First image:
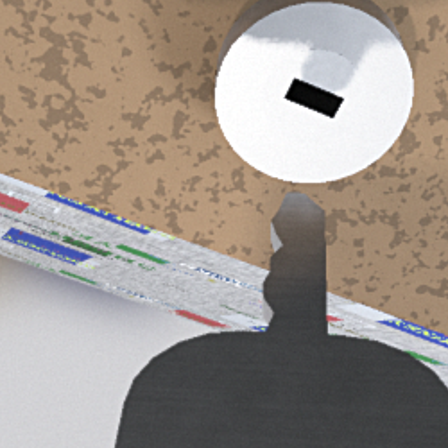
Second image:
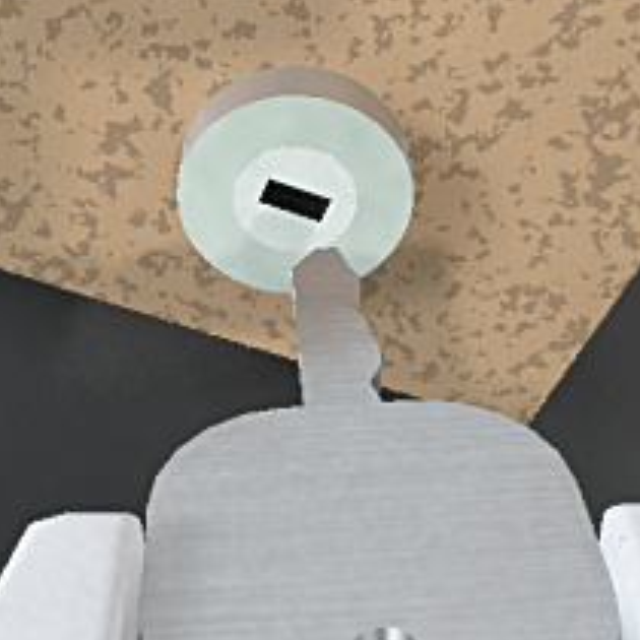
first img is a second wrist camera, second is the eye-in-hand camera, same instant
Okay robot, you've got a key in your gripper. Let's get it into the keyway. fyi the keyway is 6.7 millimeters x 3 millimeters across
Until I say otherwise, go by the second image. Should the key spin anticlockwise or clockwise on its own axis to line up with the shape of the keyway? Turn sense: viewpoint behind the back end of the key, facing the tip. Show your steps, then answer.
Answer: Across its tip, its midline runs from (315, 260) to (337, 259)
Matched to the keyway, that would run from (316, 257) to (336, 263)
So it's rolled about 24° anticlockwise
=> Clockwise
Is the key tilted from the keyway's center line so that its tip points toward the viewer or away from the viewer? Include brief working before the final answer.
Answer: Tip at (326, 260)
30 mm back along its center line: (361, 506)
If it were straight, that would be at (333, 531)
The difference has a component of 23.1 px toward the viewer
At about 10.49 px/mm, that's 23.1 / 10.49 = 2.2 mm
Its back end leans asin(2.2 / 30) = 4° that way, so its tip points away from the viewer
=> Away
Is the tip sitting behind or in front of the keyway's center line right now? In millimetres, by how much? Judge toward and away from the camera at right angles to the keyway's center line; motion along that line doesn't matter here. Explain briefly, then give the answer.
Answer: The second image: tip at (326, 260), keyway at (295, 200)
The first image: tip at (294, 202), keyway at (314, 98)
Let g be the gap along the axis, d the offset away from the second image's camera, and s the offset to the right in the second image
s ≈ 2.8 mm
In the second image it looks 5.1 mm out along the axis: 0.55 g + 0.83 d - 0.02 s = 5.1
In the first image it looks 10.5 mm out along the axis: 0.44 g - 0.88 d - 0.19 s = 10.5
Solving: g = 16.1 mm, d = -4.5 mm
=> 4.5 mm in front
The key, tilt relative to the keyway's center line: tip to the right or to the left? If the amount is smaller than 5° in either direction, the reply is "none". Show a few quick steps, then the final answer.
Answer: Tip at (326, 260)
30 mm back along its center line: (361, 506)
If it were straight, that would be at (333, 531)
The difference has a component of 27.2 px to the right
At about 15.41 px/mm, that's 27.2 / 15.41 = 1.8 mm
Its back end leans asin(1.8 / 30) = 3° that way, so its tip points to the left
=> none
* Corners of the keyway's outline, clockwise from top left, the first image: (294, 76), (345, 98), (333, 119), (282, 98)
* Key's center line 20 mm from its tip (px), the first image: (292, 333)
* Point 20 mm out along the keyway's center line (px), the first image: (327, 186)
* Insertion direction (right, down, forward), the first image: [0.01, -0.59, 0.81]
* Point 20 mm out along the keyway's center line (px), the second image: (293, 329)
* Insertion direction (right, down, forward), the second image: [0.01, -0.59, 0.81]
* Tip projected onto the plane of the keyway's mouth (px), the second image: (323, 161)
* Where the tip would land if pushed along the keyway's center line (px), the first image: (287, 131)
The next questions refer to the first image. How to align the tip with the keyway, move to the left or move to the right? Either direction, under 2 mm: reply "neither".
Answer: Right
